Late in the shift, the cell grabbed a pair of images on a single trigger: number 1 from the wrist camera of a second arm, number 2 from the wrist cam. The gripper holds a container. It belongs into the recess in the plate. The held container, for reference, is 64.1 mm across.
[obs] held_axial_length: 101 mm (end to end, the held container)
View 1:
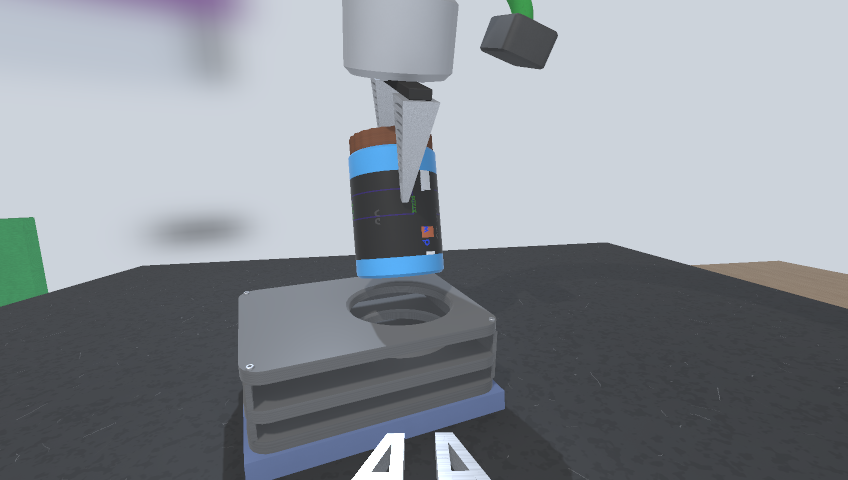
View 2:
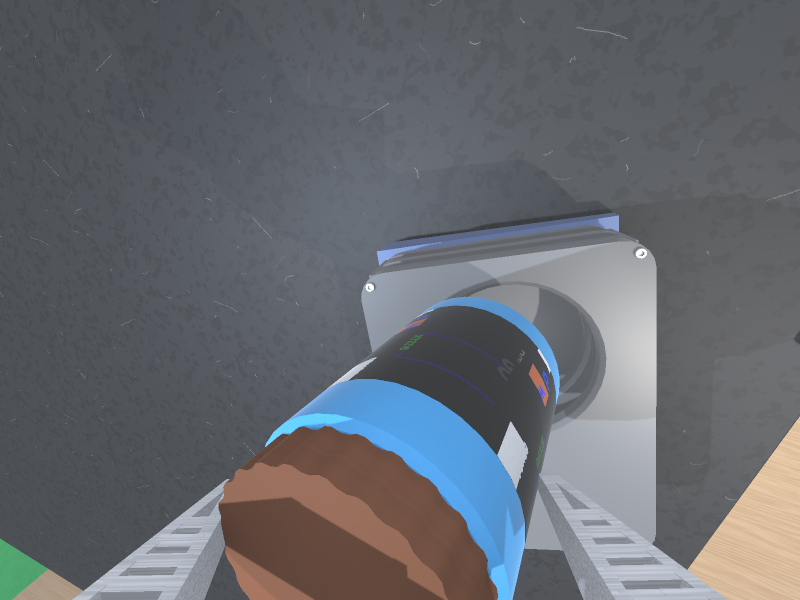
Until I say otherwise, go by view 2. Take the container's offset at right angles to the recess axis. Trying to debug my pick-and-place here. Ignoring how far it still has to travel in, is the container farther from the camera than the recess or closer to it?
Closer
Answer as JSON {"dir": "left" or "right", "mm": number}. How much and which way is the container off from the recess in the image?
{"dir": "left", "mm": 15.0}
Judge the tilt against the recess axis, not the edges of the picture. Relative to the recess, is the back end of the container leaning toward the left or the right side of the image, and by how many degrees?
Toward the left side, 16 degrees
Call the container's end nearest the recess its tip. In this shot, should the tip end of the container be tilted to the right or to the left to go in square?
It should be tilted to the left.
